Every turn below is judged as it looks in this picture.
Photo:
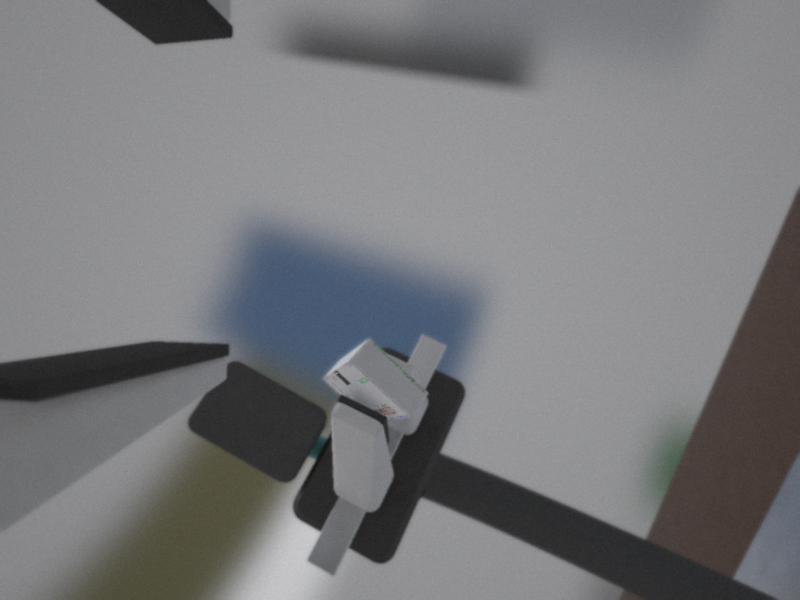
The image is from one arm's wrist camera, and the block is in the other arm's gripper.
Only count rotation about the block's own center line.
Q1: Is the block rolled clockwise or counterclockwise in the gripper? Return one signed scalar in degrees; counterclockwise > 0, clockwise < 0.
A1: -12
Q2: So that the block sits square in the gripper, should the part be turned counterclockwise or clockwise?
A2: counterclockwise
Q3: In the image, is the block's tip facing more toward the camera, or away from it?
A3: toward
